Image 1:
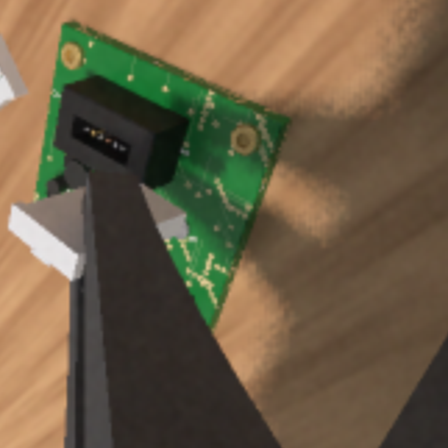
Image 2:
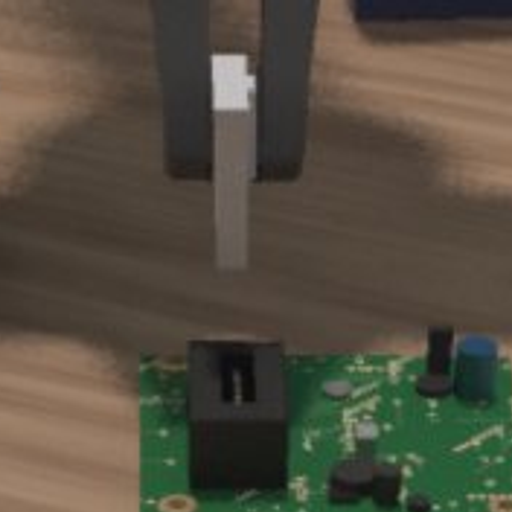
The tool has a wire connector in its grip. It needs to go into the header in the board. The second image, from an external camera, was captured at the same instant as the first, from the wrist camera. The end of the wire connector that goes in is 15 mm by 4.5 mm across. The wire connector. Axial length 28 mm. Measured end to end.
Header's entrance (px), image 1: x=99, y=140
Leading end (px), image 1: x=154, y=203
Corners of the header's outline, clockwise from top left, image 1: x=74, y=114, x=131, y=145, x=126, y=167, x=70, y=136
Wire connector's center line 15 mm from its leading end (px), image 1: x=96, y=222
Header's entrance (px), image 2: x=237, y=378
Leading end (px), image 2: x=231, y=244
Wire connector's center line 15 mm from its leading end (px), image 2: x=230, y=157
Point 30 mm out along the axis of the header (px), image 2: x=242, y=191
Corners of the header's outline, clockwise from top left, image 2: x=219, y=353, x=253, y=354, x=256, y=403, x=221, y=403
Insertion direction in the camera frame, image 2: [0.00, 0.80, 0.60]
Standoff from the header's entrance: 11.1 mm
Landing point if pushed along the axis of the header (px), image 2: x=229, y=310
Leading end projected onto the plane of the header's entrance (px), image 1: x=188, y=186
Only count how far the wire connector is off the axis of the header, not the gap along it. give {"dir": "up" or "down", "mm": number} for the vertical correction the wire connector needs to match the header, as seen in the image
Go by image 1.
{"dir": "up", "mm": 15.5}
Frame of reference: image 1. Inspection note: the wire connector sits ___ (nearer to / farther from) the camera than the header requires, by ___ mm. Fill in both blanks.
Nearer to, 16.6 mm
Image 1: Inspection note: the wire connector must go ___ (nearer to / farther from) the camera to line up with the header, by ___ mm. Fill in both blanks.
Farther from, 16.6 mm
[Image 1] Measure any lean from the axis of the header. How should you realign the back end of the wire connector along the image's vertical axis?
Tilt it down
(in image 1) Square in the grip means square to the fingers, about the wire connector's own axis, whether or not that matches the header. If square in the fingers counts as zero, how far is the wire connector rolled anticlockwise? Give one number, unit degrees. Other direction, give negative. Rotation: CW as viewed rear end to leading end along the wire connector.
0
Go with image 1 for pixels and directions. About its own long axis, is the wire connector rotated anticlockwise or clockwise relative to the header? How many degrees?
0°
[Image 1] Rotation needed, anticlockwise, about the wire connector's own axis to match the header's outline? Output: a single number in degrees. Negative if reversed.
0
